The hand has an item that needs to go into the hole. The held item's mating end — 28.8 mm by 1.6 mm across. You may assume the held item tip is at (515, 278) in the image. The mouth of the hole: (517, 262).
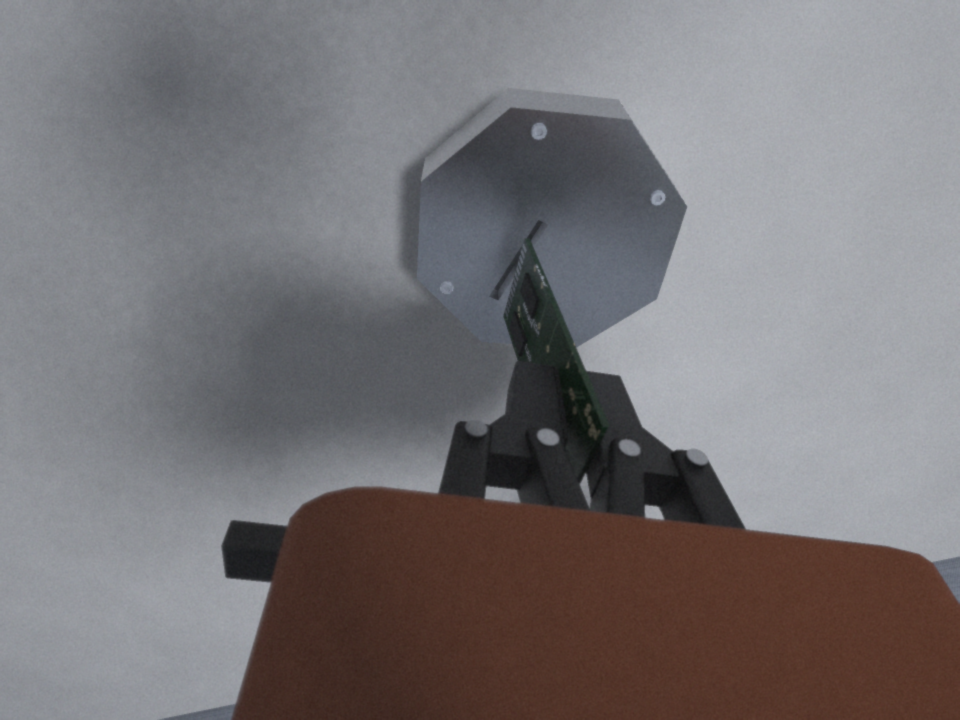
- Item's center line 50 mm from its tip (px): (561, 402)
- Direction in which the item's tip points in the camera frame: [-0.18, -0.69, 0.70]
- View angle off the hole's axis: 29.9°
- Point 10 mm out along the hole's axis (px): (519, 278)
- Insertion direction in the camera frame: [0.00, -0.62, 0.78]
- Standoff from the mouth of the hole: 9.7 mm
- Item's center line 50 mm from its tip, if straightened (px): (525, 389)
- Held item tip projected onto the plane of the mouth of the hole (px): (514, 262)
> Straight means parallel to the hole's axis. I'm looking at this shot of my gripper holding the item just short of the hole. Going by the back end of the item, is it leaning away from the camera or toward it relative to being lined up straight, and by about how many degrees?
Away from the camera, 7.2°
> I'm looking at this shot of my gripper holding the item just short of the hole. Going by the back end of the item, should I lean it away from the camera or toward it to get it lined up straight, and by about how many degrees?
Toward the camera, 7.2°
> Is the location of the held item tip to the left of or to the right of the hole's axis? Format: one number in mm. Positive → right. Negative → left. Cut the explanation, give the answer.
-1.0
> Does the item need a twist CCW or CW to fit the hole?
It needs a 17.8° twist CW.
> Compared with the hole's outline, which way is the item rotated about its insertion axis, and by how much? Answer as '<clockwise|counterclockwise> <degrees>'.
counterclockwise 17.8
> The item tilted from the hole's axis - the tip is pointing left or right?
Left
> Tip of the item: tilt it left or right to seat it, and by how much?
Right by 9.7°
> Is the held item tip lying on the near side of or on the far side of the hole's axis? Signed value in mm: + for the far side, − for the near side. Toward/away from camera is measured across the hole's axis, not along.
0.1
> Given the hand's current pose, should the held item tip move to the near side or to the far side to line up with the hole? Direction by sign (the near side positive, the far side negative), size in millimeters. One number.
0.1
